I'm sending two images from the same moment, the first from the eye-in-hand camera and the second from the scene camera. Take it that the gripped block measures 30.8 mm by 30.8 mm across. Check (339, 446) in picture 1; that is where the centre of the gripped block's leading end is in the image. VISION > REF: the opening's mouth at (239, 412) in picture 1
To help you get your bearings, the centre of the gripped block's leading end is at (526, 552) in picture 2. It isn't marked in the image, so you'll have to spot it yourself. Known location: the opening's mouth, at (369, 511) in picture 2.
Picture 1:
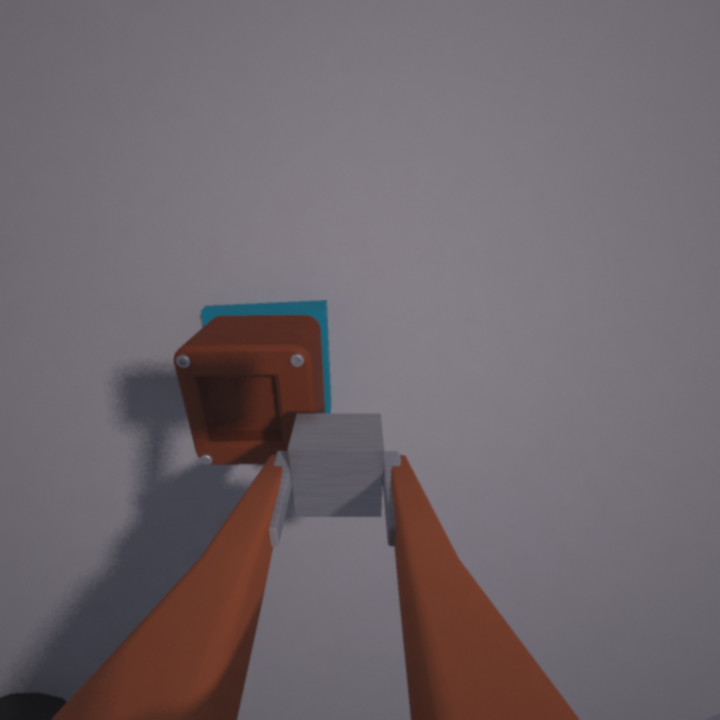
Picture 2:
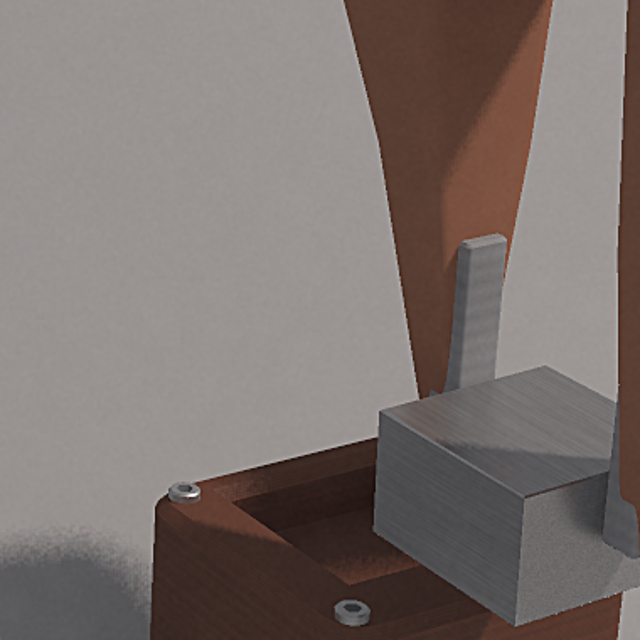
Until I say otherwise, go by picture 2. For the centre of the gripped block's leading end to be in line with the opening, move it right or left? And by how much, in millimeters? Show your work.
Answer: Leading end at (526, 552), opening at (369, 511)
Gap along the axis ≈ 14.3 mm
Pushed straight in, it lands at (517, 639)
Its miss has a component of 158.6 px right
Scale that way ≈ 6.7 px/mm
Offset = 158.6 / 6.7 = 23.7 mm
Final answer: 23.7 mm left
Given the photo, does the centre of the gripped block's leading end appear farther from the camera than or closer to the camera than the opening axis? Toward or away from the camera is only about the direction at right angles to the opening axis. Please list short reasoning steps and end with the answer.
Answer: Picture 2: leading end at (526, 552), opening at (369, 511)
Picture 1: leading end at (339, 446), opening at (239, 412)
Let g be the gap along the axis, d the offset away from picture 2's camera, and s the offset to the right in picture 2
s ≈ 23.7 mm
In picture 2 it looks -3.6 mm out along the axis: 0.89 g + 0.45 d - 0.01 s = -3.6
In picture 1 it looks 39.4 mm across the axis (right is positive): -0.98 d + 0.2 s = 39.4
Solving: g = 14.1 mm, d = -35.4 mm
Final answer: Closer
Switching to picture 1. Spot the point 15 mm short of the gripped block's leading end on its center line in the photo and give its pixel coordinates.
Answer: (337, 474)
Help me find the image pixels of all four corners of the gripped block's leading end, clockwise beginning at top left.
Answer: (296, 413), (380, 413), (378, 475), (302, 475)
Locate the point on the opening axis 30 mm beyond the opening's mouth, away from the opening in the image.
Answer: (213, 461)
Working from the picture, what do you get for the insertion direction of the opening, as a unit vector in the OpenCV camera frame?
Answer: [0.00, -0.42, 0.91]
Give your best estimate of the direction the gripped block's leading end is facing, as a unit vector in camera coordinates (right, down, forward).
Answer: [0.00, -0.45, 0.89]
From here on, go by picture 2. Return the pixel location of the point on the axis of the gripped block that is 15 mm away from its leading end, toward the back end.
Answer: (533, 459)
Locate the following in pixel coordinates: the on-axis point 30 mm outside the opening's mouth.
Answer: (382, 341)
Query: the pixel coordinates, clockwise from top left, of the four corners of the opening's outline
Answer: (229, 491), (385, 452), (514, 531), (351, 576)
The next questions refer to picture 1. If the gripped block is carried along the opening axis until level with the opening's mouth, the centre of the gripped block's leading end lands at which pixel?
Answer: (341, 424)
